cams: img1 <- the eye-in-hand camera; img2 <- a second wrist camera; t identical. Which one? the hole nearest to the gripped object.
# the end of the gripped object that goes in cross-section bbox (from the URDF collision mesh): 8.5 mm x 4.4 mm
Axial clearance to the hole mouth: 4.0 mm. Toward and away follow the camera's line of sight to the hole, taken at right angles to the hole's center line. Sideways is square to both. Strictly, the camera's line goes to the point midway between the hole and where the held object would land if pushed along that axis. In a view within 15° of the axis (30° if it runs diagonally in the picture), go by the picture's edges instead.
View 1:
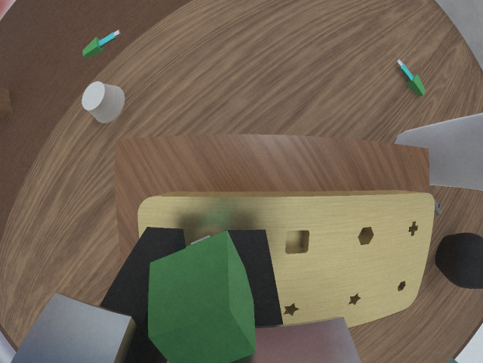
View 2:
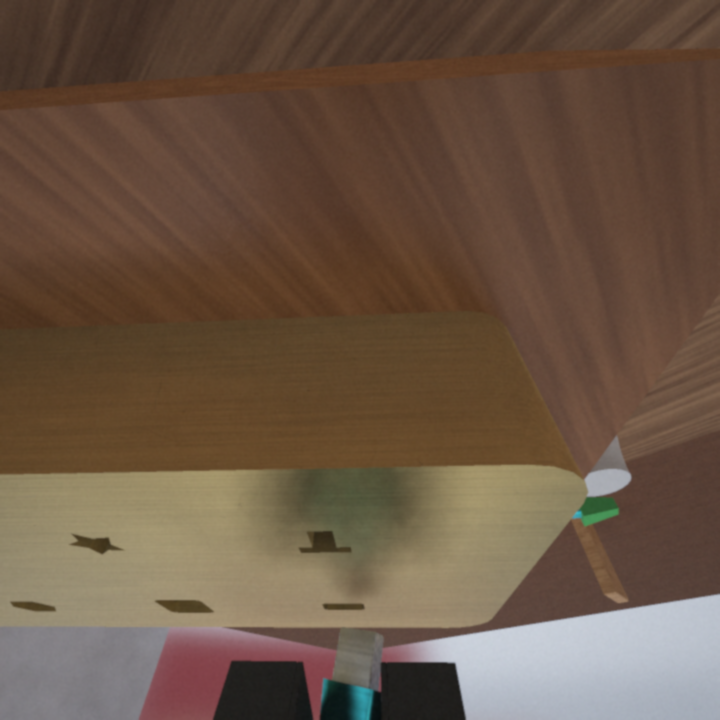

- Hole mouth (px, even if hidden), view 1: (213, 243)
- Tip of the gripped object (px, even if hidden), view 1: (202, 244)
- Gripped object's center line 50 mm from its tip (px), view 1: (202, 315)
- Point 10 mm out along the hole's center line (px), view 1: (210, 252)
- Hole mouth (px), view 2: (343, 606)
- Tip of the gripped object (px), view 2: (362, 631)
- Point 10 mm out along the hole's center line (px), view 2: (341, 668)
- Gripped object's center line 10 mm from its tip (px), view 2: (353, 697)
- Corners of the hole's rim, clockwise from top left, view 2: (321, 603), (363, 603), (364, 609), (324, 609)
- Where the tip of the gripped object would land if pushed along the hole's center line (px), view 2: (362, 608)
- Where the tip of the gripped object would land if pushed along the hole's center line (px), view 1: (203, 240)
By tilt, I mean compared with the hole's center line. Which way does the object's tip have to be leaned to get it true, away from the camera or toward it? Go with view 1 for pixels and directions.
Toward
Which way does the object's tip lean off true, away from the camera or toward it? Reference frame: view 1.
Away
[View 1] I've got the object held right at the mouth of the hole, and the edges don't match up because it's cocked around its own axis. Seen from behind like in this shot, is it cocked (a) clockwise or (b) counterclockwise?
b
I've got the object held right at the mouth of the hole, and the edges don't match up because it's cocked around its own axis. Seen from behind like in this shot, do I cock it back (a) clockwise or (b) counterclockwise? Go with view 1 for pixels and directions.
a
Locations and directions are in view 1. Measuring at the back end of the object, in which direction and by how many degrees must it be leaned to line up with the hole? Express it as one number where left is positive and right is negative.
+7°
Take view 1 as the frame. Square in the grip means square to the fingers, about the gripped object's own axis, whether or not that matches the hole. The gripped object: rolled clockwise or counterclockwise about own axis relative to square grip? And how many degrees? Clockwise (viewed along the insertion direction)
Counterclockwise, 24°
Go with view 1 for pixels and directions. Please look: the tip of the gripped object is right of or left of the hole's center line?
Left
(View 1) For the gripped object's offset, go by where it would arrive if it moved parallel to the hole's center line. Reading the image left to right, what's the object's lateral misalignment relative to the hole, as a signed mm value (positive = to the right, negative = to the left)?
-4.1 mm
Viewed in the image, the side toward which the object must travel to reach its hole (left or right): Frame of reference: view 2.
Left
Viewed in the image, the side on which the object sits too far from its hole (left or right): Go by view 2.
Right
